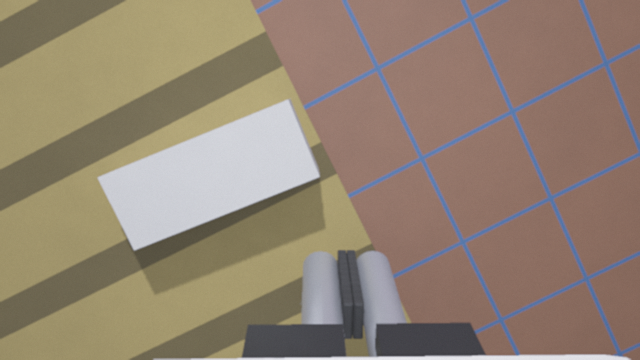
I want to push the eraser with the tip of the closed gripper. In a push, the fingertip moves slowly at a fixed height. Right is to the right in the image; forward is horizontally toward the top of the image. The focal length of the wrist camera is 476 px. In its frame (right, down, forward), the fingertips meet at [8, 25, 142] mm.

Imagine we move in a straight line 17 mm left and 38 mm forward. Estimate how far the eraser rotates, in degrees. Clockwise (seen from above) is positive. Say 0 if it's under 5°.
-32

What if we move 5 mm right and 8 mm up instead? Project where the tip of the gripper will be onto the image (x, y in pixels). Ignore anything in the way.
[365, 275]
